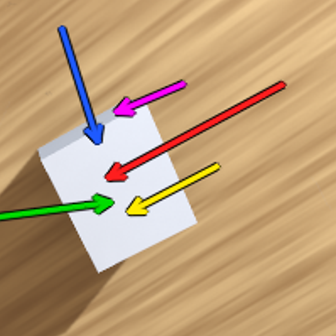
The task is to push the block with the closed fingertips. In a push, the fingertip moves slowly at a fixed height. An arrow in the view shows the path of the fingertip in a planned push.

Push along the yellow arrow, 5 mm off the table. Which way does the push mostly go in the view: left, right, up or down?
left

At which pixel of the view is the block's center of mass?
(113, 183)

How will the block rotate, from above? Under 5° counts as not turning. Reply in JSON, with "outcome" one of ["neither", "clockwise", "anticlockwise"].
{"outcome": "clockwise"}
